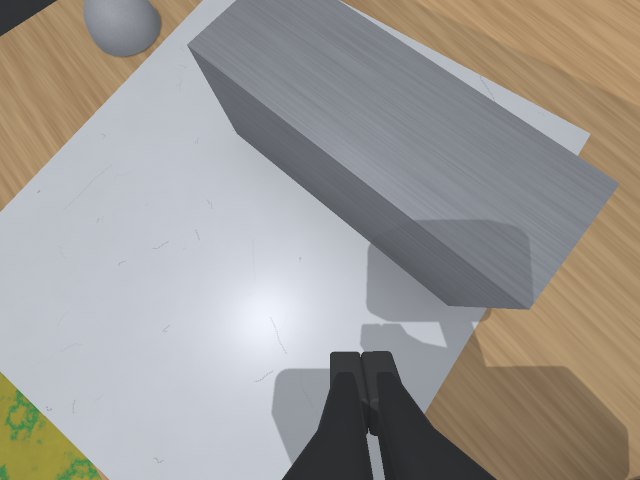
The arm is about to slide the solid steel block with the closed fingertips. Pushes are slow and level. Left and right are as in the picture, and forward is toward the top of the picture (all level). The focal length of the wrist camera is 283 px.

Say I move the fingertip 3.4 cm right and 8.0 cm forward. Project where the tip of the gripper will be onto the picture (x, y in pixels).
(438, 156)

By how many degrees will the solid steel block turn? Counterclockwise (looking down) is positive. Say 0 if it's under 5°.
21

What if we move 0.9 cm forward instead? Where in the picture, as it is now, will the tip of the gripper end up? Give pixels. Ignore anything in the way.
(359, 340)

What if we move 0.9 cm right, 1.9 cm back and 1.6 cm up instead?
(398, 450)
